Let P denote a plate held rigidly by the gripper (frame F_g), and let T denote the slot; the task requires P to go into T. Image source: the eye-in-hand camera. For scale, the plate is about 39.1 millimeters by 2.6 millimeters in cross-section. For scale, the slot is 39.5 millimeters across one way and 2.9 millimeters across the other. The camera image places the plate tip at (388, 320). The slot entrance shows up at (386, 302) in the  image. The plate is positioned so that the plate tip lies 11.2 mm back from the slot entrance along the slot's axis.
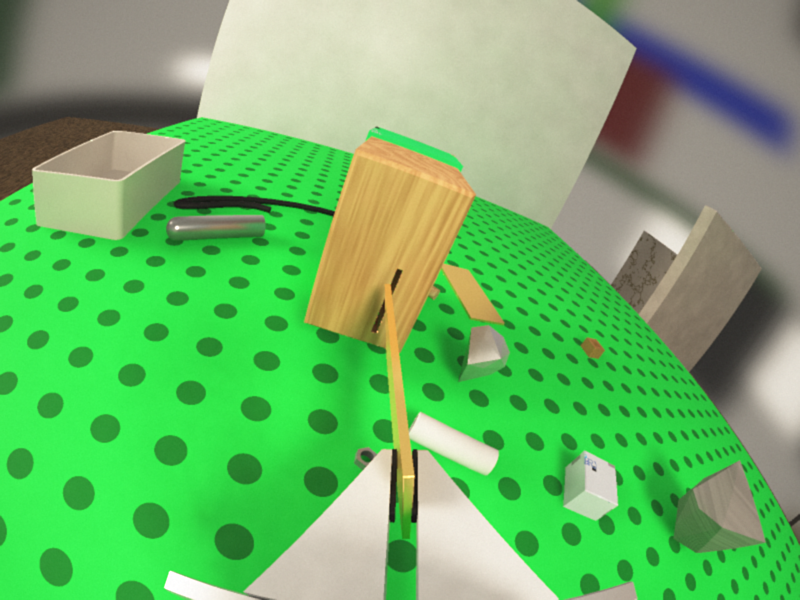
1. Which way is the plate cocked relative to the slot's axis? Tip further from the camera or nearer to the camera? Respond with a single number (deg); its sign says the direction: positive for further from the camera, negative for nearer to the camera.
+3
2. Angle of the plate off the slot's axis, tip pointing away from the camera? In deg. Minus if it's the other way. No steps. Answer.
+3
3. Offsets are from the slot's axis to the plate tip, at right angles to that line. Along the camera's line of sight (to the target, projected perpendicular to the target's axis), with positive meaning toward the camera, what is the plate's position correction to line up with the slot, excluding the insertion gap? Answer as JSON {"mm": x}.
{"mm": 3}
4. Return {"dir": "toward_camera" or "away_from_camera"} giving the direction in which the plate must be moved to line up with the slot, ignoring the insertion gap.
{"dir": "toward_camera"}
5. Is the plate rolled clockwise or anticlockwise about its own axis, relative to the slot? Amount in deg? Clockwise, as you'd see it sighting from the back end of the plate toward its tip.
Anticlockwise, 20°
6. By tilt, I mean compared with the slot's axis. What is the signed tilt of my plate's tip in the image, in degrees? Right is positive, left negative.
-6°
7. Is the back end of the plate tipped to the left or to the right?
right
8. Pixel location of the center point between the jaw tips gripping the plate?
(404, 454)
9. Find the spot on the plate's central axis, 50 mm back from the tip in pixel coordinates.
(395, 395)
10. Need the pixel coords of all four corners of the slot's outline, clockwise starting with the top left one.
(397, 268), (402, 270), (376, 333), (371, 331)
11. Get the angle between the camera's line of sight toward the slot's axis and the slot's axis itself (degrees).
32°
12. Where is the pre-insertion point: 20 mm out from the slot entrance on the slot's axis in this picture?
(383, 326)
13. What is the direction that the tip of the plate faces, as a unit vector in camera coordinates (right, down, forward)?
[-0.08, -0.48, 0.87]
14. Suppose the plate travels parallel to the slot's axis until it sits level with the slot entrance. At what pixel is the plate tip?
(389, 308)
